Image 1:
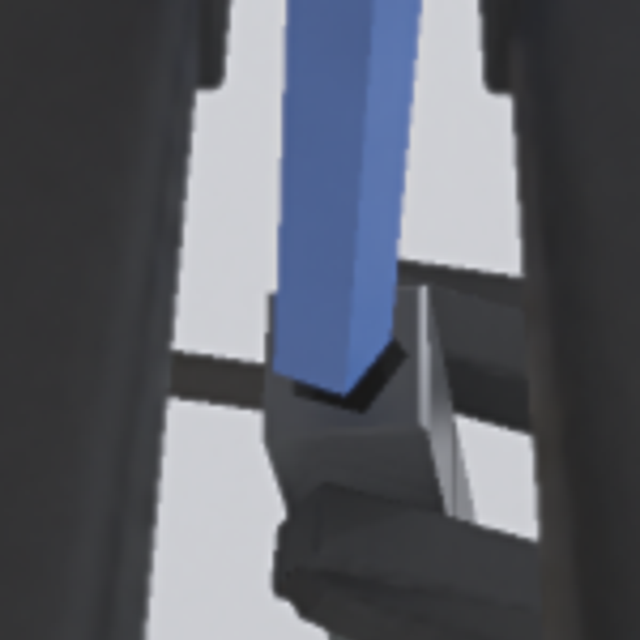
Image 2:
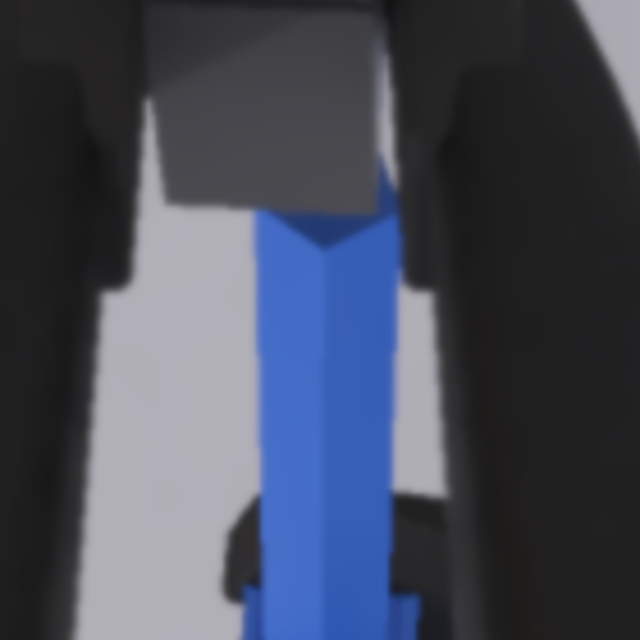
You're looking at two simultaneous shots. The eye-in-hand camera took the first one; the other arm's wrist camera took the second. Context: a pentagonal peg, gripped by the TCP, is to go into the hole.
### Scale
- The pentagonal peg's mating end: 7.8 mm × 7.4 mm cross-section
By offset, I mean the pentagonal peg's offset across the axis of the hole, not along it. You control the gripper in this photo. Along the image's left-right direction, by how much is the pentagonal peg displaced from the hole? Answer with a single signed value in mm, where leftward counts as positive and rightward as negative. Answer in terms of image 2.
-2 mm
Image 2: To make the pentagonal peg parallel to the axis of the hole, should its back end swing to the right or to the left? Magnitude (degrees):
right, 2°
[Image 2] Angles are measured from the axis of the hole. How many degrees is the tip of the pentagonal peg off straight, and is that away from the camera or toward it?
9°, away from the camera
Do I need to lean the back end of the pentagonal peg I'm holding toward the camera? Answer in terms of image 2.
No.
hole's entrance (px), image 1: (345, 358)
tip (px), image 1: (326, 338)
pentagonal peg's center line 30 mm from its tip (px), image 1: (341, 87)
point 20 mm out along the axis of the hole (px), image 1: (306, 210)
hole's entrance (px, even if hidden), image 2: (278, 118)
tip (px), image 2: (328, 187)
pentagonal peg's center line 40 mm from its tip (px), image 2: (326, 573)
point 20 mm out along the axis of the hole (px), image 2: (290, 292)
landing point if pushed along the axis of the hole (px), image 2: (325, 116)
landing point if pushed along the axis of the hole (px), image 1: (341, 391)
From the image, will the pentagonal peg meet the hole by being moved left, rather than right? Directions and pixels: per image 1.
No
